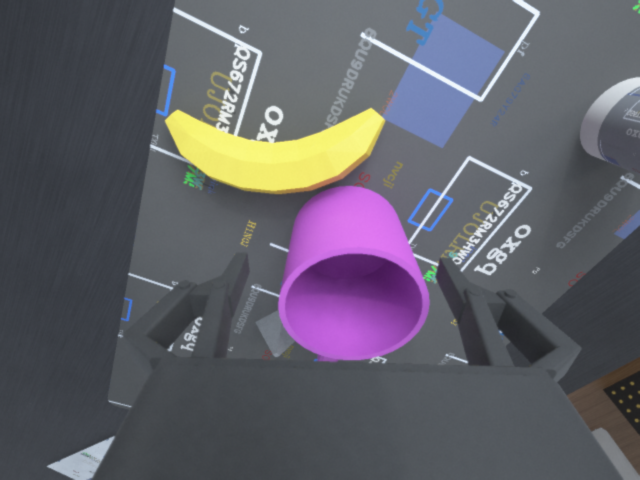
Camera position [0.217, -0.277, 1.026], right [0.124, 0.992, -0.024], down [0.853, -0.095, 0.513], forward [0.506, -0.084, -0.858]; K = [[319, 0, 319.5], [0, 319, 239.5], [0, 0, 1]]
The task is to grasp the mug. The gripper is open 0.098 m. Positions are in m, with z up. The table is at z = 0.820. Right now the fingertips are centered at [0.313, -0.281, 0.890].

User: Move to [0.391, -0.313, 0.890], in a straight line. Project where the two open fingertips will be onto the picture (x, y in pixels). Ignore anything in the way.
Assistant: [228, 364] and [378, 369]

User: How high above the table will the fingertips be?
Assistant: 0.070 m

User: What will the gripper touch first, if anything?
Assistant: The mug

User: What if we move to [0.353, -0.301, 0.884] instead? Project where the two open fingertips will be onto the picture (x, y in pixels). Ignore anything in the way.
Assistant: [235, 313] and [396, 318]

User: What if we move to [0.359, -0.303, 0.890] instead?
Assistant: [230, 328] and [393, 333]
